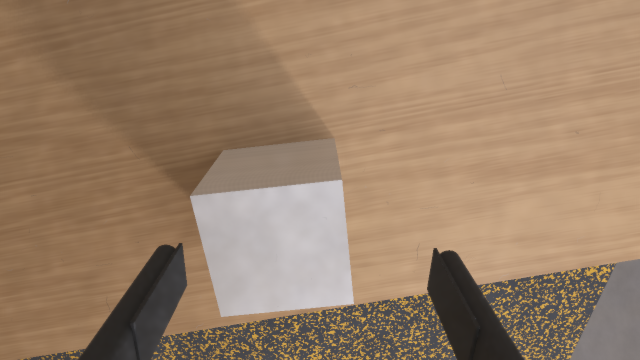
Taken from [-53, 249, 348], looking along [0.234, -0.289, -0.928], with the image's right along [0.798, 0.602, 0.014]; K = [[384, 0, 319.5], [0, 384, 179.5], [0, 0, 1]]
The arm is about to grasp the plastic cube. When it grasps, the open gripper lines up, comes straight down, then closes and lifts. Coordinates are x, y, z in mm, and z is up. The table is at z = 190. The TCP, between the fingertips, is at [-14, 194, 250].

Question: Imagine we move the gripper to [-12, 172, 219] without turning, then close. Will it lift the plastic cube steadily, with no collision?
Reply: Yes.

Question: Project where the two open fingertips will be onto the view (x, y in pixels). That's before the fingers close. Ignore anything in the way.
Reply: [189, 259] and [376, 262]

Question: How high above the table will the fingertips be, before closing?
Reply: 29 mm
